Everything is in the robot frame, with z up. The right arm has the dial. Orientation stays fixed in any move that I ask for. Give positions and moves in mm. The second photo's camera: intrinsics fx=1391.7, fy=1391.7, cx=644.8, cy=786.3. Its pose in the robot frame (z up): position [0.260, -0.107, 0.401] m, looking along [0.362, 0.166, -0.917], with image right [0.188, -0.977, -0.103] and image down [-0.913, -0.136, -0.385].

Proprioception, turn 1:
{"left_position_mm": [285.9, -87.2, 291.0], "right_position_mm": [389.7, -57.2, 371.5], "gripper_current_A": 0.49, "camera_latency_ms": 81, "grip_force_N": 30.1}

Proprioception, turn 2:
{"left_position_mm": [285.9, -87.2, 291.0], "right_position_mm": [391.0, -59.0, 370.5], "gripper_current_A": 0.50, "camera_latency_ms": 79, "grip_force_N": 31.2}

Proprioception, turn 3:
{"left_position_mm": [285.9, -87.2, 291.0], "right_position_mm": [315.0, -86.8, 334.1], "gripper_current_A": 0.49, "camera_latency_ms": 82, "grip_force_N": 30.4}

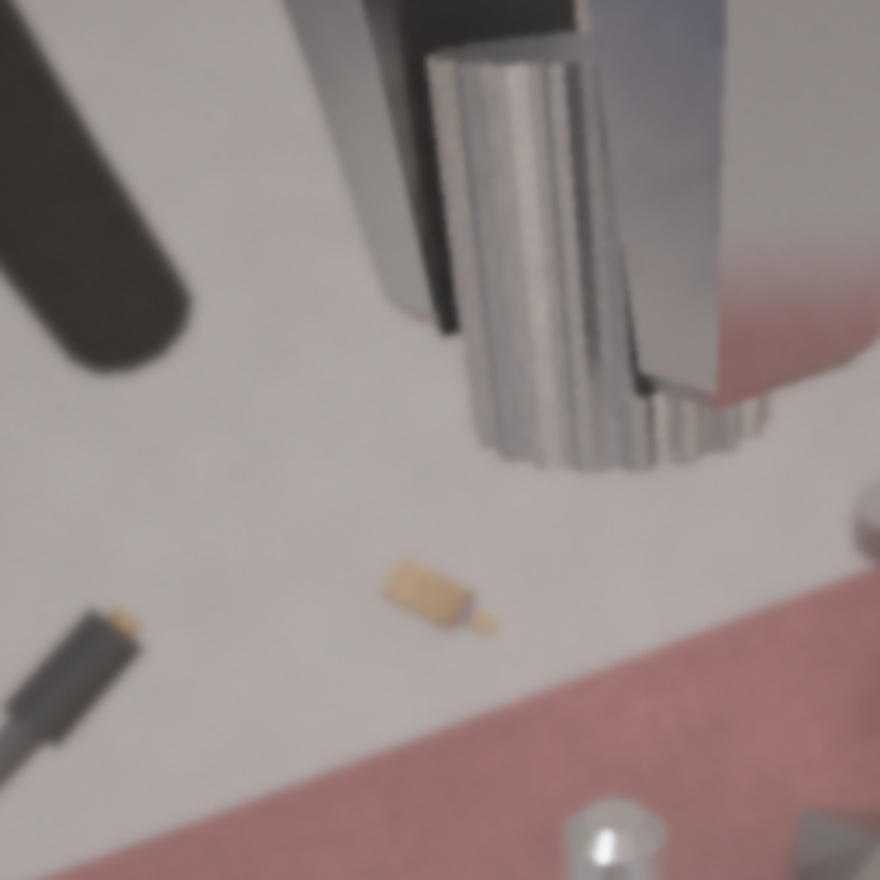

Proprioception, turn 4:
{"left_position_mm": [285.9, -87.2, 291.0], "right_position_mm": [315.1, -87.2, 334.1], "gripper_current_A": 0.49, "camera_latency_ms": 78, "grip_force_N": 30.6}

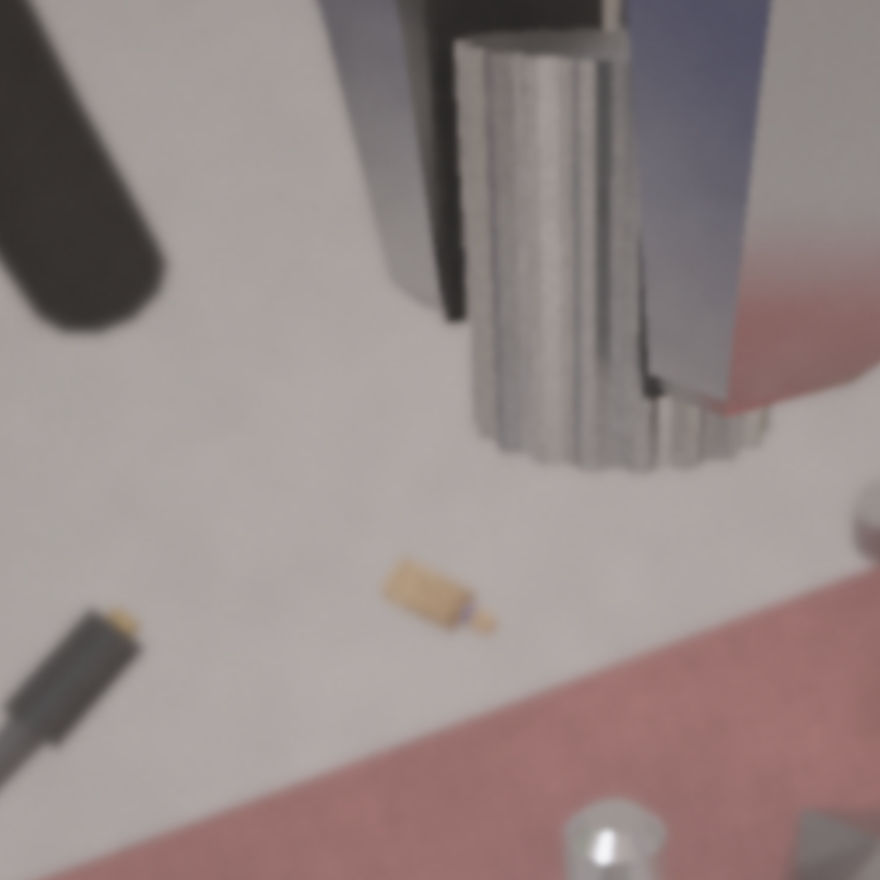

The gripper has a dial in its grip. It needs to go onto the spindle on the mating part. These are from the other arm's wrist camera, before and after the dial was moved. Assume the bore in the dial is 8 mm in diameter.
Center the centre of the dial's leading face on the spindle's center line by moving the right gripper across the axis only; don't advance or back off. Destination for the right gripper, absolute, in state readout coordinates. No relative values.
[315.1, -87.2, 334.1]

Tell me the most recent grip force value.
30.6 N
